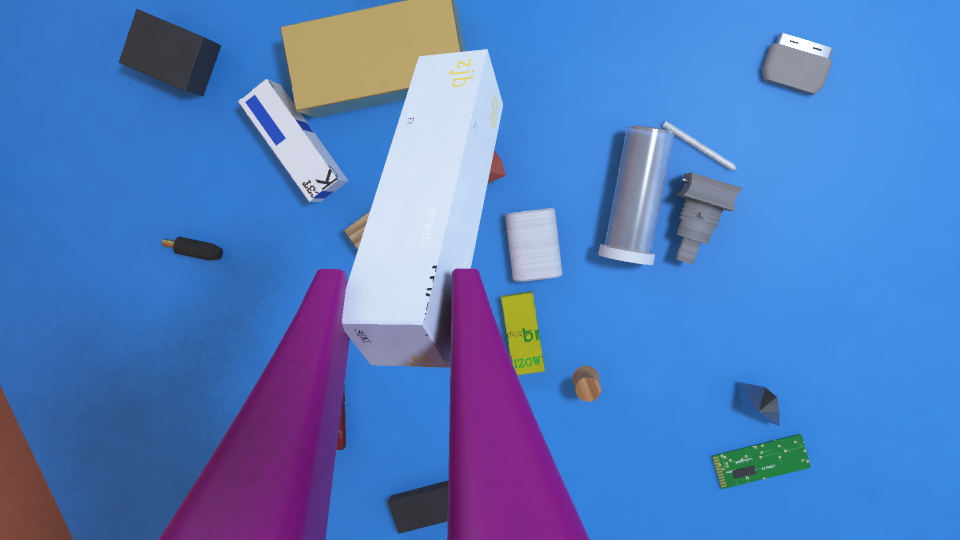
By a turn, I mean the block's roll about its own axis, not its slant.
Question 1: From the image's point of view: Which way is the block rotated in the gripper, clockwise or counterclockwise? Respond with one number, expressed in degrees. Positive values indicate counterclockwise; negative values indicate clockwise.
15
